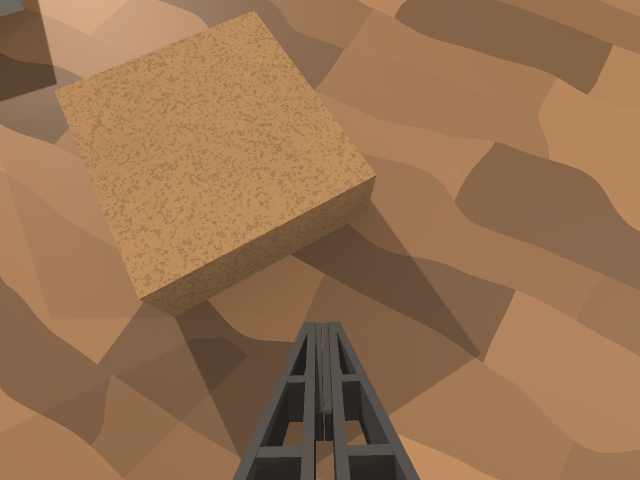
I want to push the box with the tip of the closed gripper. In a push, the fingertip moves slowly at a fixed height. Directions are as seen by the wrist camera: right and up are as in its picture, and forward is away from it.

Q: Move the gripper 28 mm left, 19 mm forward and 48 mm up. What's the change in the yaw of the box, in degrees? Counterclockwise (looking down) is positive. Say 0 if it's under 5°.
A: 0

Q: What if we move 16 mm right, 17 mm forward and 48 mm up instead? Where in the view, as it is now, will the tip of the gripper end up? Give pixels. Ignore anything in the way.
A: (370, 175)

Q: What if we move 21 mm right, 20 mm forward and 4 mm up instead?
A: (384, 307)

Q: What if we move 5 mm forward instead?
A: (322, 329)

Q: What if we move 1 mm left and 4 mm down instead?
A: (319, 347)

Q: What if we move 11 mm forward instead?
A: (322, 325)
